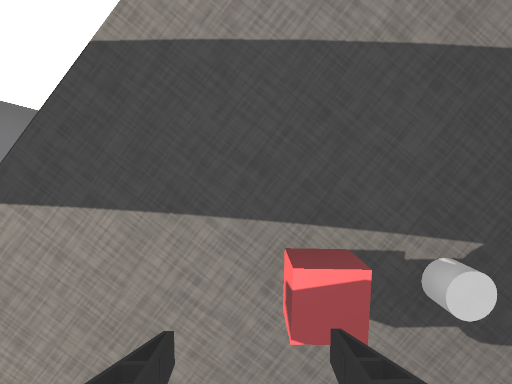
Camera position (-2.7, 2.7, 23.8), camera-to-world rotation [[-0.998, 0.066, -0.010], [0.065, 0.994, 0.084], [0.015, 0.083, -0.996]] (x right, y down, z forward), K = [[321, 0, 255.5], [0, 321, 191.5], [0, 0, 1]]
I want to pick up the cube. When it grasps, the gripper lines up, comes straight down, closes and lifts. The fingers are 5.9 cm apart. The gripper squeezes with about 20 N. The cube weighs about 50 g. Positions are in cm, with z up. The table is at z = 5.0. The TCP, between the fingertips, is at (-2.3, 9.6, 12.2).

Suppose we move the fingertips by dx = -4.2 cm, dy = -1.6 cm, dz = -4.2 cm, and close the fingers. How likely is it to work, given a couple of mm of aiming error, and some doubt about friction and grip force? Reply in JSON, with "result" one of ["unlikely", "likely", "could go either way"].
{"result": "likely"}

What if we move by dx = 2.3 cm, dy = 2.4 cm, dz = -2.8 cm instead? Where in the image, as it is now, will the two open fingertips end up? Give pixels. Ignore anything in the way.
(143, 365) and (269, 363)
